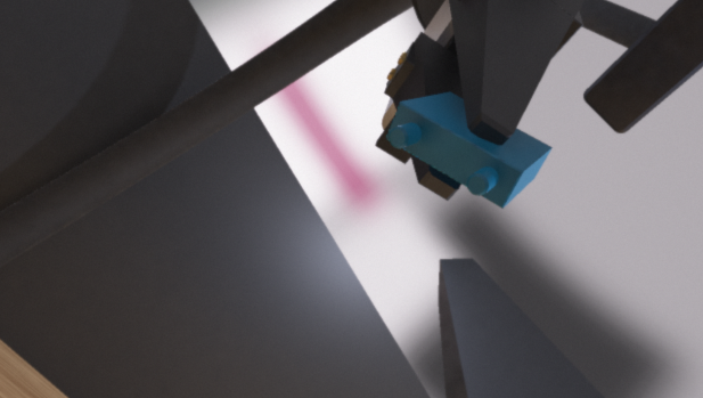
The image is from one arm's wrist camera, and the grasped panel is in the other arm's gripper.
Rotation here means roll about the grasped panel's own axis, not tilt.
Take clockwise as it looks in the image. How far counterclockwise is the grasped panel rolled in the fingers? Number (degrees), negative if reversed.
17
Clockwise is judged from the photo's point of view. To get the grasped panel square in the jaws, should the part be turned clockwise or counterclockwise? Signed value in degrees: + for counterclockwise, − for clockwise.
-17
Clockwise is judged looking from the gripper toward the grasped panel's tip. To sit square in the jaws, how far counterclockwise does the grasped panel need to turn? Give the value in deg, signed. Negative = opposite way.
17
